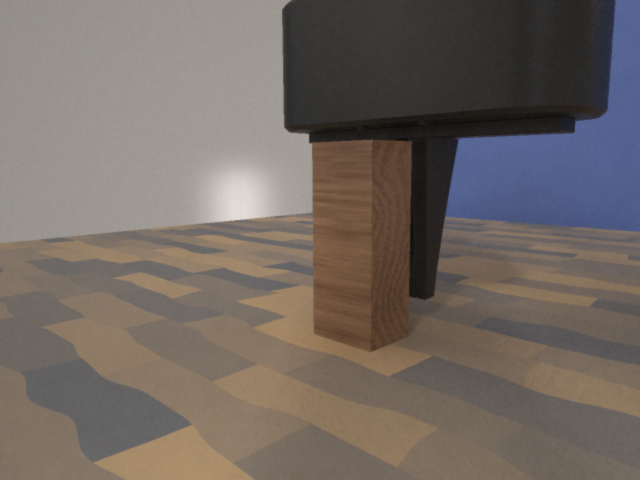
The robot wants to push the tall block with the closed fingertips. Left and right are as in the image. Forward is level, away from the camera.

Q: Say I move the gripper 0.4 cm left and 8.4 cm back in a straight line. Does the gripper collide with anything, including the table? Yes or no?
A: Yes
